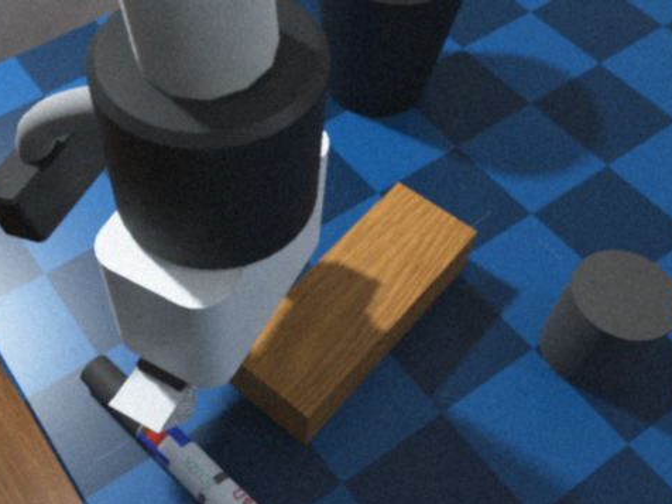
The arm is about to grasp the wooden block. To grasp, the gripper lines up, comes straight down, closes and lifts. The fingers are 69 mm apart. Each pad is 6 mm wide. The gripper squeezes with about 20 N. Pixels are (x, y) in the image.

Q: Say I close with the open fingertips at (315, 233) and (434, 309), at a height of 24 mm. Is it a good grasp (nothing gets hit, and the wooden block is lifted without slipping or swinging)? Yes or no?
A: Yes
